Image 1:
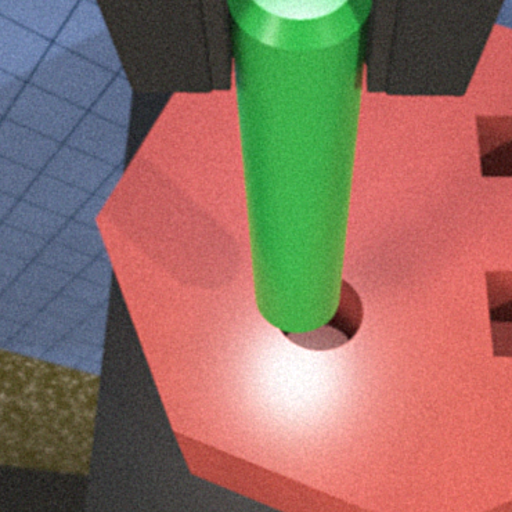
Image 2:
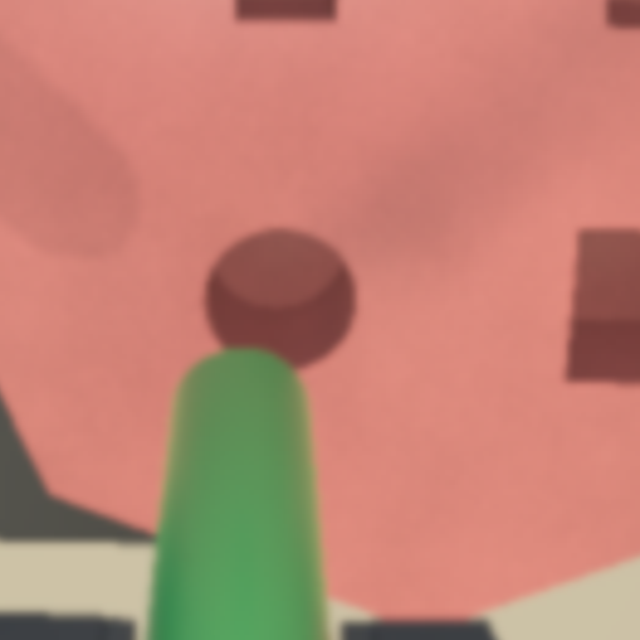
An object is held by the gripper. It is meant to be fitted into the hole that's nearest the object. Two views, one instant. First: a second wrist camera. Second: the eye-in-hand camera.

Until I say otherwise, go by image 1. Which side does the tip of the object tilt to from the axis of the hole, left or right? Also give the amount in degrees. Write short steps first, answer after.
Tip at (297, 300)
50 mm back along its center line: (298, 94)
If it were straight, that would be at (298, 94)
The difference has a component of 0.0 px right
At about 8.47 px/mm, that's 0.0 / 8.47 = 0.0 mm
Its tail end leans asin(0.0 / 50) = 0° that way
Answer: 0°

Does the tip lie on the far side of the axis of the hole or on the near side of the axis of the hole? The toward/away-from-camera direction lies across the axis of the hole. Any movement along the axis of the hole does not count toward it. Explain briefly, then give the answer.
Image 1: tip at (297, 300), hole at (319, 311)
Image 2: tip at (241, 405), hole at (280, 301)
Let g be the gap along the axis, d the offset away from image 1's camera, and s the offset to the right in image 1
s ≈ -4.1 mm
In image 1 it looks 1.7 mm out along the axis: 0.47 g + 0.88 d + 0.02 s = 1.7
In image 2 it looks 10.9 mm out along the axis: 0.33 g - 0.94 d + 0.1 s = 10.9
Solving: g = 15.9 mm, d = -6.5 mm
Answer: Near side

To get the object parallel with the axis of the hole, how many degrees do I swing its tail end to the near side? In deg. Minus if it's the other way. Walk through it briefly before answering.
If it were straight, the object would be seen about 29° from end-on
It's seen about 29° from end-on
Its tail end leans 29 - 29 = 0°
Answer: 0
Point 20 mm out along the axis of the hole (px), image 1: (322, 256)
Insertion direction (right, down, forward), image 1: [-0.02, 0.39, 0.92]
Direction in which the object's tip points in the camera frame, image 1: [-0.02, 0.39, 0.92]
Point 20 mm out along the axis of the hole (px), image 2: (284, 366)
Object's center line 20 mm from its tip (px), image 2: (239, 489)
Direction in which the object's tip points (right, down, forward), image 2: [0.01, -0.39, 0.92]
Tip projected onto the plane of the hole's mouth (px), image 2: (241, 351)
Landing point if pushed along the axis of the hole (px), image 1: (296, 339)

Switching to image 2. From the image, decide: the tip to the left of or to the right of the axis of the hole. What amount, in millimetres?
Left, 4.5 mm

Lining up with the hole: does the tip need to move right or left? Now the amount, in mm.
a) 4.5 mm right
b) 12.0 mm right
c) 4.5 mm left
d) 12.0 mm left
a
